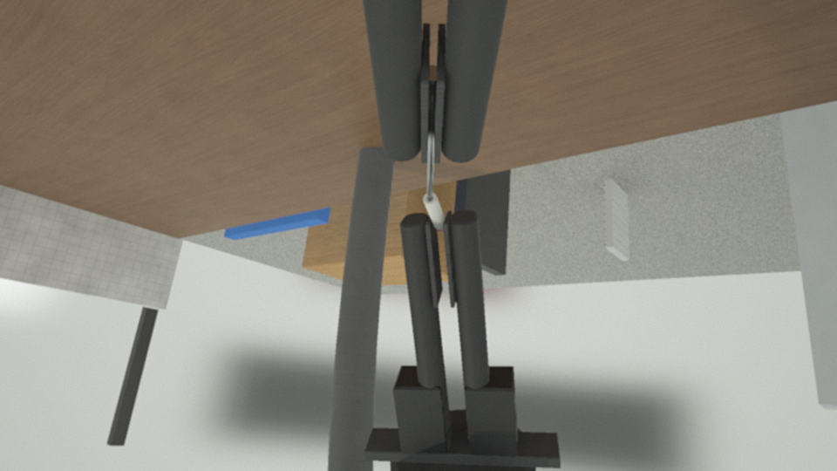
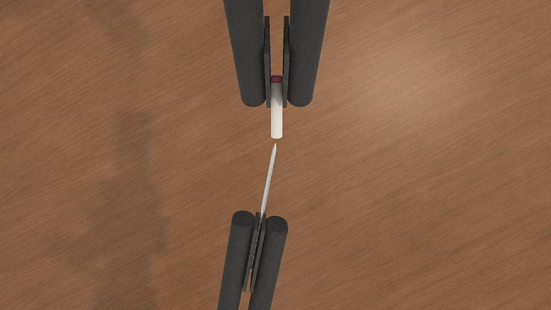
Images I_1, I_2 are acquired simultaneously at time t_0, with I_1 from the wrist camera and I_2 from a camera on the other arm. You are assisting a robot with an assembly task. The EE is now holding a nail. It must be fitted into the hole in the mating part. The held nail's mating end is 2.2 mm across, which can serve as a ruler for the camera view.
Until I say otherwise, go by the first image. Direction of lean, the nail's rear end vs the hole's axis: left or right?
right
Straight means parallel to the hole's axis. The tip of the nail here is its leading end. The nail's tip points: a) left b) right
a
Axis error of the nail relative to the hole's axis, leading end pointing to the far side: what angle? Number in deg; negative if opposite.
+4
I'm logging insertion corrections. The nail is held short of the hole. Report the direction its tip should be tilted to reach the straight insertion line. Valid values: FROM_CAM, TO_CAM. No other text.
TO_CAM
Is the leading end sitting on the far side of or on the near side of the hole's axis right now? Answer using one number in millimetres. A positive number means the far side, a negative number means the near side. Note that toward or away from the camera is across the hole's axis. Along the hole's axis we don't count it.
-0.8
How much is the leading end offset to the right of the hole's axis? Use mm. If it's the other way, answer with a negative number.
+0.1
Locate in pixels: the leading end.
(429, 197)
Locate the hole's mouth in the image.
(429, 198)
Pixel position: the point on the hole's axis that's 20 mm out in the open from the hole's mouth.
(419, 173)
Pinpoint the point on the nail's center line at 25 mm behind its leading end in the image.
(430, 164)
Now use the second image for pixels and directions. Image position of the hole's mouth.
(276, 137)
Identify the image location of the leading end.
(275, 142)
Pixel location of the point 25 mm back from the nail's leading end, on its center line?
(266, 190)
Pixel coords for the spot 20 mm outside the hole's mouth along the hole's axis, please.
(276, 176)
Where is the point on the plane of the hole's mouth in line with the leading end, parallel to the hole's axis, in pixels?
(275, 137)
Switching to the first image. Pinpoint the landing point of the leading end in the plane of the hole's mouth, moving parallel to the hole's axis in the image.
(430, 200)
